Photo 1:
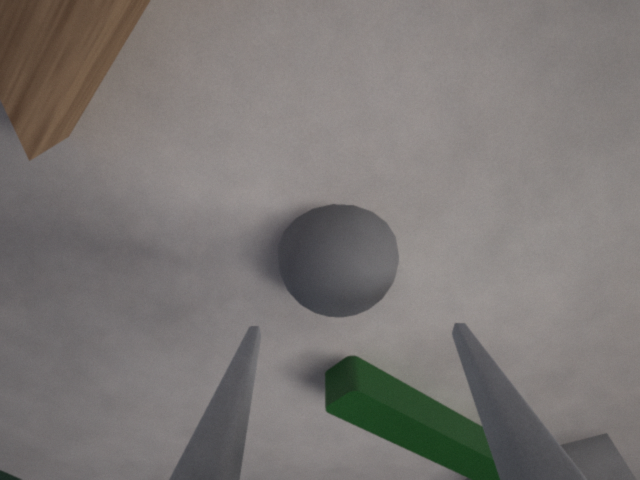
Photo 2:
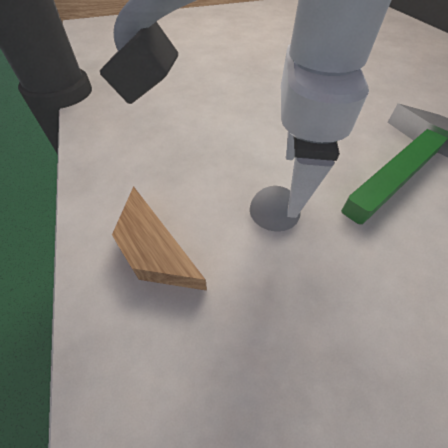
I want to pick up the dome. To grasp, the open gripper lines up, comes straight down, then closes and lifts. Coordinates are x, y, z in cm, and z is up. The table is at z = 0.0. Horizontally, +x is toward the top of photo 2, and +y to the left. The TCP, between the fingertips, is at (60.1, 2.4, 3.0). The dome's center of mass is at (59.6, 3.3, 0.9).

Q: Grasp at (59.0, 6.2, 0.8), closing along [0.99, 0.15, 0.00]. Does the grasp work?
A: No
